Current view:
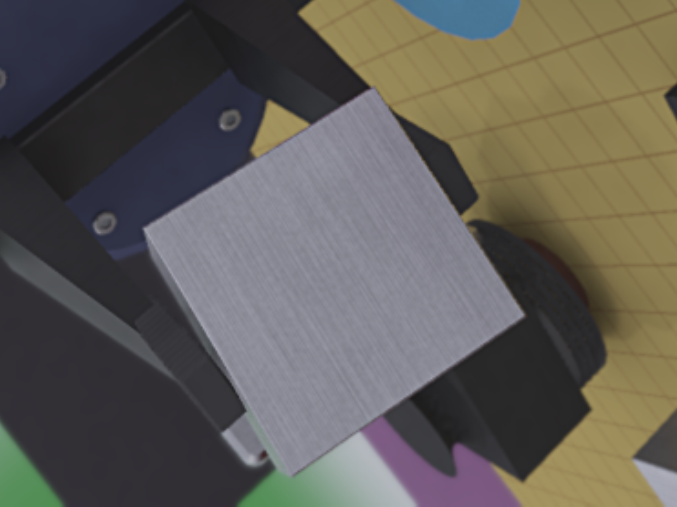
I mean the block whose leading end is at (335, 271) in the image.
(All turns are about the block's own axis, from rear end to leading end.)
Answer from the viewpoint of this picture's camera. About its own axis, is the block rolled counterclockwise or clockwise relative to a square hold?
Clockwise
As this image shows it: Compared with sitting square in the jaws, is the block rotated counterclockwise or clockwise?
Clockwise
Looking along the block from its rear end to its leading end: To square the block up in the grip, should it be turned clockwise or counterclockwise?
Clockwise
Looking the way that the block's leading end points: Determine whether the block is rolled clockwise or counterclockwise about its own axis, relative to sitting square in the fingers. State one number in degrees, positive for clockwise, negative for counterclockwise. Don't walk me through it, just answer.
-9
